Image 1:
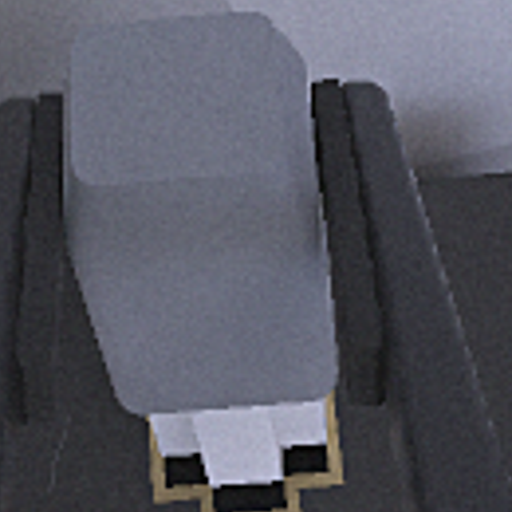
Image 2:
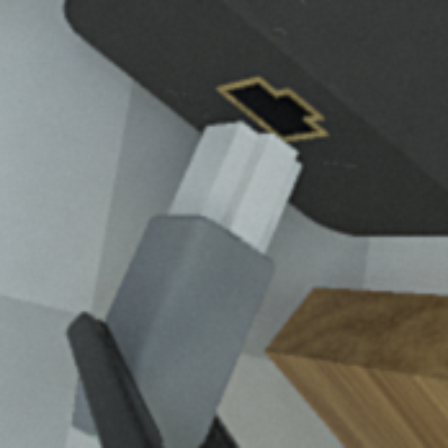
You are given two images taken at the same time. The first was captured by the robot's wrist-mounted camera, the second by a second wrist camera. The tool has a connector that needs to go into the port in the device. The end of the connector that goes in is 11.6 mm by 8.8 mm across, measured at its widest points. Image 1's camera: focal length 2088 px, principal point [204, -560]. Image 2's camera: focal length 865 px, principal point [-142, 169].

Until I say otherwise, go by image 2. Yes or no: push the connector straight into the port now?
No. Swing the connector's tail end 3 degrees left and 3 degrees closer to the camera, pivoting on its leading end. Turn it 2 degrees counterclockwise, as seen from its tail end. Then guide it straight in.
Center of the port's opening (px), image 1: [243, 430]
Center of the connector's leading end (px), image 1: [242, 401]
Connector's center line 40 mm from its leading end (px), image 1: [186, 146]
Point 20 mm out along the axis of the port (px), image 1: [242, 324]
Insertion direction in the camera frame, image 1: [0.01, 0.69, 0.72]
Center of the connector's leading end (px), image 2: [254, 144]
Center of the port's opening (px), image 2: [271, 110]
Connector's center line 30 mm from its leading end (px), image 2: [169, 338]
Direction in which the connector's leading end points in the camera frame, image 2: [0.46, -0.86, 0.20]
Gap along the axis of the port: 6 mm
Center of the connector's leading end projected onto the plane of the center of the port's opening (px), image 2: [271, 110]
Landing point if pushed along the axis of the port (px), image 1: [242, 430]
